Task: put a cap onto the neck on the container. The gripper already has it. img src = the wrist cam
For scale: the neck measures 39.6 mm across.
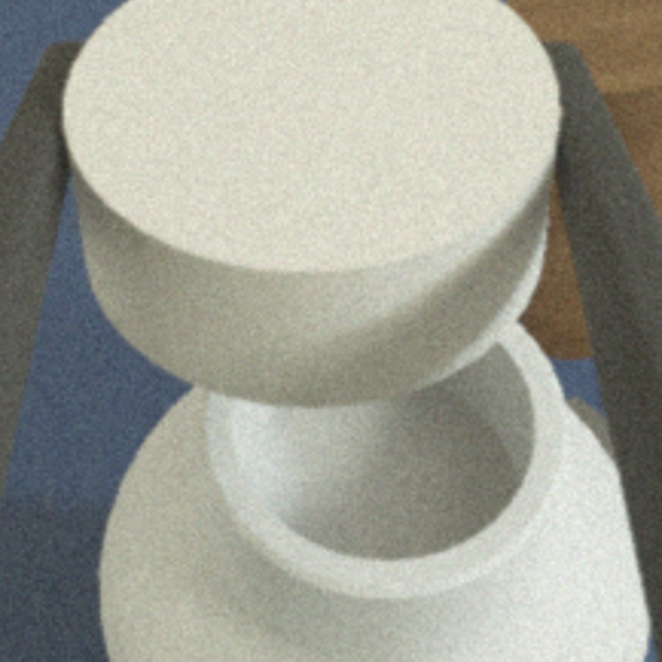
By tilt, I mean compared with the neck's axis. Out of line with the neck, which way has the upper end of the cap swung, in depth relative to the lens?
Away from the lens

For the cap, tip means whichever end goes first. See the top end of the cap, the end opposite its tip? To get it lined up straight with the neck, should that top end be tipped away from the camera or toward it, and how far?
Toward the camera, 7.8 degrees.

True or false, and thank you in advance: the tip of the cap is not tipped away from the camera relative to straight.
True

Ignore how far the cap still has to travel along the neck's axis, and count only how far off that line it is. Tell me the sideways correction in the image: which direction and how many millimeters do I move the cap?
Right, 7.8 mm

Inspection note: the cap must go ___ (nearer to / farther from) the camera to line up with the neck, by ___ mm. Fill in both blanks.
Nearer to, 8.0 mm

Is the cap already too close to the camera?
No
